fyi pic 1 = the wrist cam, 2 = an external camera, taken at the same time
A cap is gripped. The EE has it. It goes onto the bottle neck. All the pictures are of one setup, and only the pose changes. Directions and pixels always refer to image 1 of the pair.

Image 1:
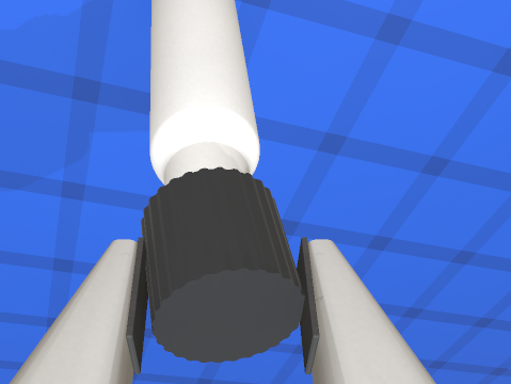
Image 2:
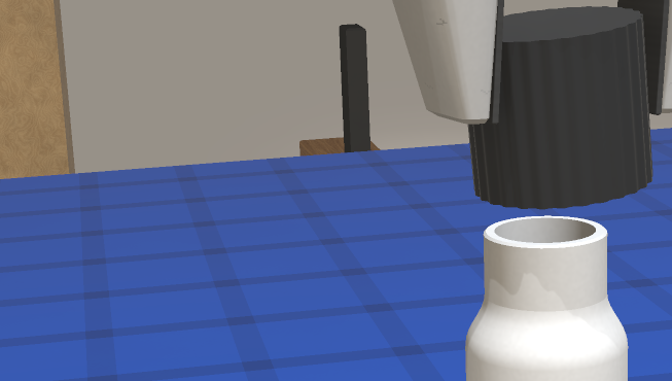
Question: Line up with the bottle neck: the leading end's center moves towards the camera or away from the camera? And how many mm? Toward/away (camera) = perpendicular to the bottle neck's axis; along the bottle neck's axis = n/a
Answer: Away, 4.0 mm
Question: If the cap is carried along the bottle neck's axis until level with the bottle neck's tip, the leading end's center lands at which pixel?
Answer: (207, 193)
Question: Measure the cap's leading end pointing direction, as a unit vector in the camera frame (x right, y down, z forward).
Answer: [-0.16, -0.78, 0.61]
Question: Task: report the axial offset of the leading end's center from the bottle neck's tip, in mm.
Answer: 7.6 mm

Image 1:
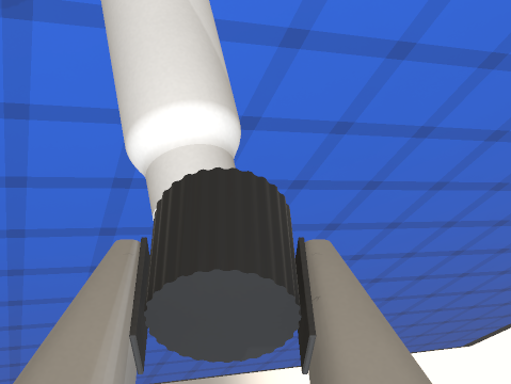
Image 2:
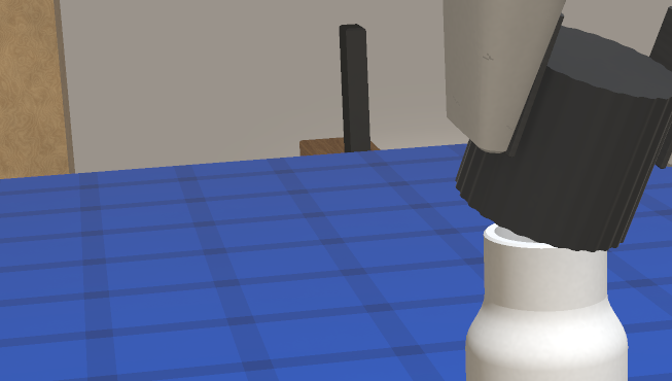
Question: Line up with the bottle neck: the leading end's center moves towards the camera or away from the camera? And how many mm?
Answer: Away, 3.7 mm
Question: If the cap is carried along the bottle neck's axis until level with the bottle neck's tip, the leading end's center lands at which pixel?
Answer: (217, 199)
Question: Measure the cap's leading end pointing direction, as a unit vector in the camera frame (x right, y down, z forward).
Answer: [0.00, -0.78, 0.62]
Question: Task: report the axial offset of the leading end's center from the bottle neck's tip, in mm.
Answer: 4.7 mm

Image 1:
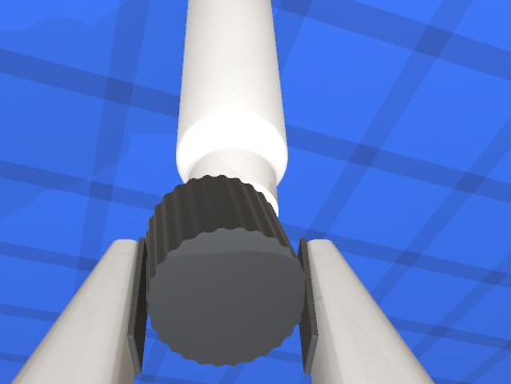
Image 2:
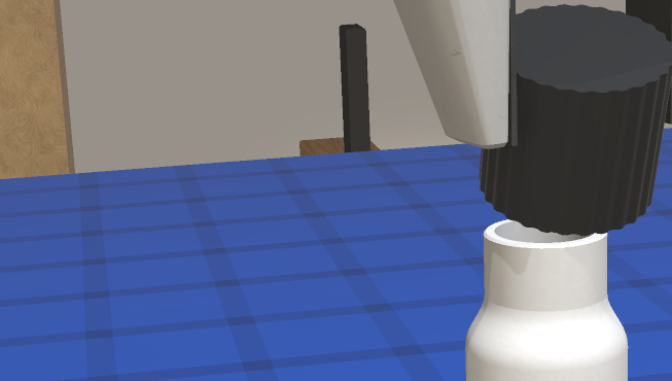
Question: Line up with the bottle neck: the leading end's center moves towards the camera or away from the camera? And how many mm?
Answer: Towards, 0.1 mm
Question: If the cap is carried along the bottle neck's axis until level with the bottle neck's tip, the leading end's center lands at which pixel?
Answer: (213, 216)
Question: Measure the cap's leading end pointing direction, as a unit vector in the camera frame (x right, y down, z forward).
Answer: [-0.11, -0.51, 0.85]
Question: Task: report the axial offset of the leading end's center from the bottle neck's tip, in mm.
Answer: 6.0 mm

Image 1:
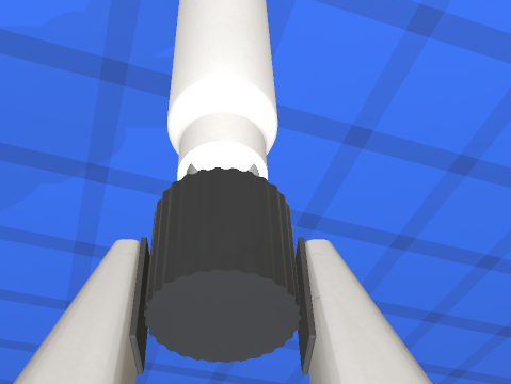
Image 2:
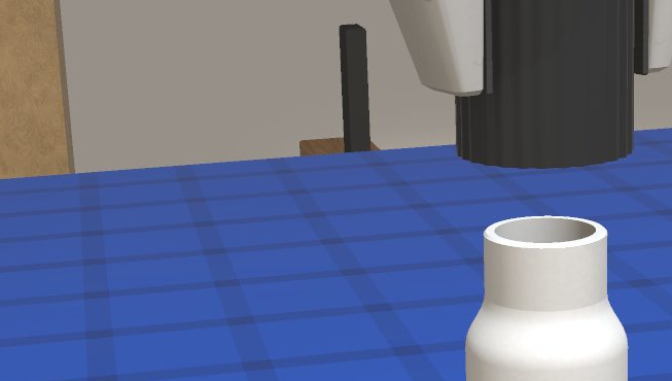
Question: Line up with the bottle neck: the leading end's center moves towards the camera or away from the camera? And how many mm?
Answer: 0.0 mm
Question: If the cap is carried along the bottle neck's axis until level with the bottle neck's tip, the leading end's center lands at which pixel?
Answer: (222, 179)
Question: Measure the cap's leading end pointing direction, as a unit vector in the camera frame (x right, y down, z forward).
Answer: [0.00, -0.78, 0.62]
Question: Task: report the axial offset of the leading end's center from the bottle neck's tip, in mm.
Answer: 11.6 mm
